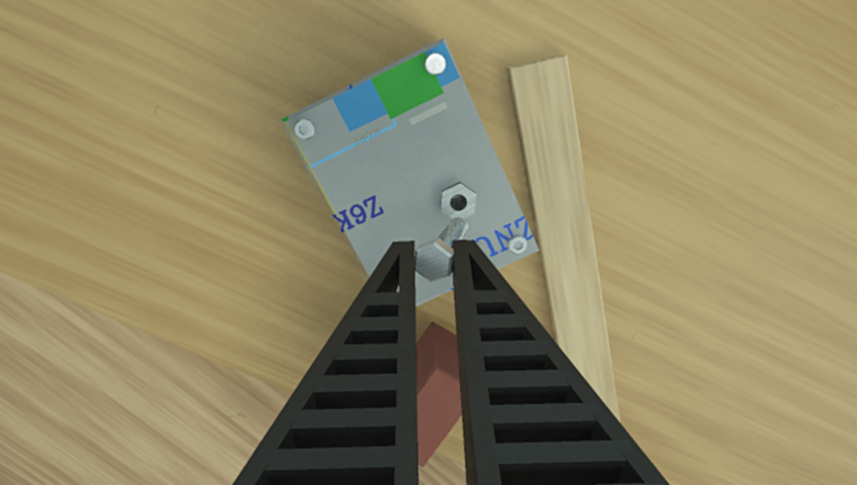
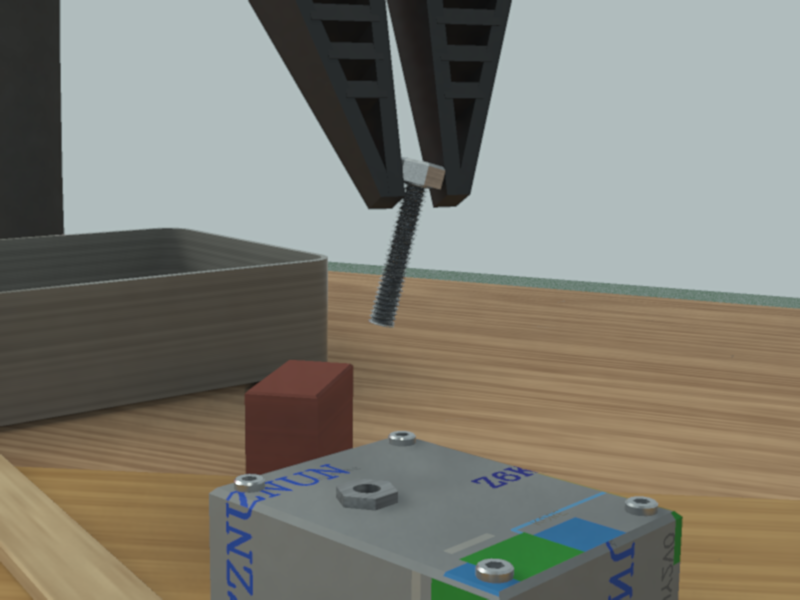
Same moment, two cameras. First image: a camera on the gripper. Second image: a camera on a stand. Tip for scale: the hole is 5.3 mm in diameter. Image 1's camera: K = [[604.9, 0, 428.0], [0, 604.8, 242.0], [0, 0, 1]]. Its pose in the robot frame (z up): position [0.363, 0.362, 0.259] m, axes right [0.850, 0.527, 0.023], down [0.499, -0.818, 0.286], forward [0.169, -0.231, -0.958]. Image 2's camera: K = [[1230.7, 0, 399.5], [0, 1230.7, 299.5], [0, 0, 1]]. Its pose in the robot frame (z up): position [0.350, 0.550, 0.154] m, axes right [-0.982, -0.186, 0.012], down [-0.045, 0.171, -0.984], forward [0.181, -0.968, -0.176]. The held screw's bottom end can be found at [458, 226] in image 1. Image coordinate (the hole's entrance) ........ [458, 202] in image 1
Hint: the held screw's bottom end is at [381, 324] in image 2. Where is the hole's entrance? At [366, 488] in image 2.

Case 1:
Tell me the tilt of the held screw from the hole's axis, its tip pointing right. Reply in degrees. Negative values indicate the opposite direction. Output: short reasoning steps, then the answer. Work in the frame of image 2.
Tip at [381, 324]
30 mm back along its center line: [421, 164]
If it were straight, that would be at [382, 159]
The difference has a component of 39.3 px right
At about 5.58 px/mm, that's 39.3 / 5.58 = 7.0 mm
Its rear end leans asin(7.0 / 30) = 13° that way, so its tip points left
So: -13

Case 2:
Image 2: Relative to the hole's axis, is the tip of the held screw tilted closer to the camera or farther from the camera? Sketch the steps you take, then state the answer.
If it were straight, the held screw would be seen about 79° from end-on
It's seen about 84° from end-on
Its rear end leans 84 - 79 = 5° farther from the camera, so its tip points closer to the camera
So: Closer
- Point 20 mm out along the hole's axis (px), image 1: [463, 218]
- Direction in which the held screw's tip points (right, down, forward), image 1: [0.23, -0.28, 0.93]
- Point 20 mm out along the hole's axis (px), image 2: [367, 384]
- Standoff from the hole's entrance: 31.2 mm
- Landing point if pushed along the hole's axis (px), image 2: [379, 488]
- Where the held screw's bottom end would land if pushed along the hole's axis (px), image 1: [451, 199]
